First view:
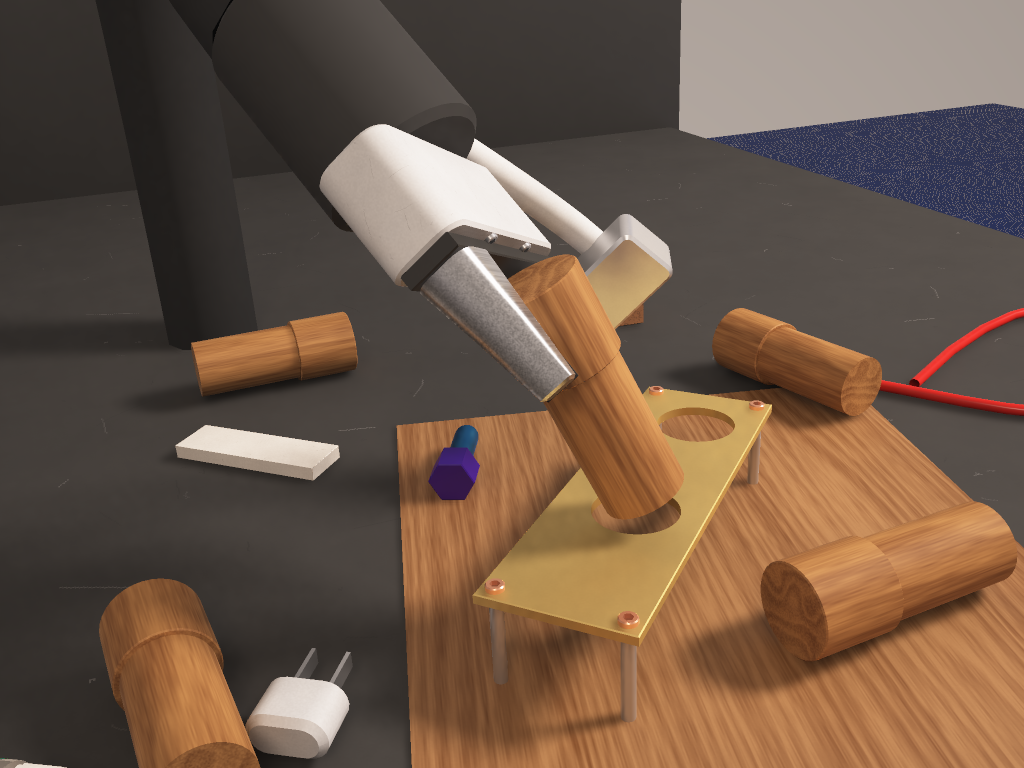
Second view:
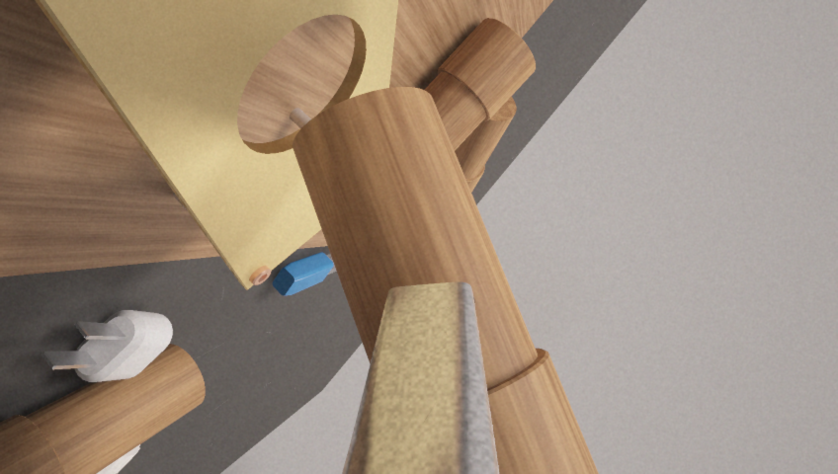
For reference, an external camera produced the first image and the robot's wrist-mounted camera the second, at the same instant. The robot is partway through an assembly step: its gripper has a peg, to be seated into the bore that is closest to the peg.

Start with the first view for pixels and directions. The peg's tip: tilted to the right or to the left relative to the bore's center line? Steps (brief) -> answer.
Tip at (644, 490)
50 mm back along its center line: (581, 377)
If it were straight, that would be at (644, 361)
The difference has a component of 63.4 px to the left
At about 2.97 px/mm, that's 63.4 / 2.97 = 21.3 mm
Its rear end leans asin(21.3 / 50) = 25° that way, so its tip points to the right
Final answer: Right

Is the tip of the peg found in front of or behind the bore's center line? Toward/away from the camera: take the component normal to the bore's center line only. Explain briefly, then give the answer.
The first view: tip at (644, 490), bore at (635, 509)
The second view: tip at (364, 128), bore at (307, 90)
Let g be the gap along the axis, d the offset away from the first view's camera, and s the offset to the right in the first view
s ≈ 3.0 mm
In the first view it looks 6.9 mm out along the axis: 0.85 g + 0.52 d = 6.9
In the second view it looks 13.5 mm out along the axis: 0.85 g - 0.52 d + 0.06 s = 13.5
Solving: g = 11.9 mm, d = -6.2 mm
Final answer: In front

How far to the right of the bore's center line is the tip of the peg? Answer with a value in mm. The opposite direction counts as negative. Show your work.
Tip at (644, 490), bore at (635, 509)
Gap along the axis ≈ 11.9 mm
Pushed straight in, it lands at (643, 519)
Its miss has a component of 8.2 px to the right
Scale that way ≈ 2.76 px/mm
Offset = 8.2 / 2.76 = 3.0 mm
Final answer: 3.0
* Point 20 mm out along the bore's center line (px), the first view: (635, 462)
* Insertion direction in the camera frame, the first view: [0.05, 0.91, 0.41]
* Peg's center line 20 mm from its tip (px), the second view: (398, 215)
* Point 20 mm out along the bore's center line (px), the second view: (376, 153)
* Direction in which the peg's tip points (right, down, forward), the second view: [-0.36, -0.92, 0.14]
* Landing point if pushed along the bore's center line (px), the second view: (326, 93)
